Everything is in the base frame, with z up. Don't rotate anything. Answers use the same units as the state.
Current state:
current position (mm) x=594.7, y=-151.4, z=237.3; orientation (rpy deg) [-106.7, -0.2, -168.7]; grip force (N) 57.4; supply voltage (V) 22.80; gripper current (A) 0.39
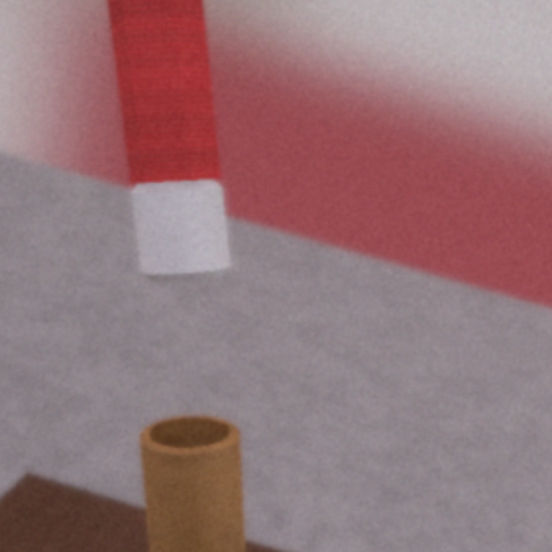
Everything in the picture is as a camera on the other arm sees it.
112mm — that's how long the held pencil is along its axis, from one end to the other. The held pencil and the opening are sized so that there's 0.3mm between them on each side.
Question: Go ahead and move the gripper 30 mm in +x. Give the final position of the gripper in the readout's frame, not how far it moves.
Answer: x=624.7, y=-151.4, z=237.3
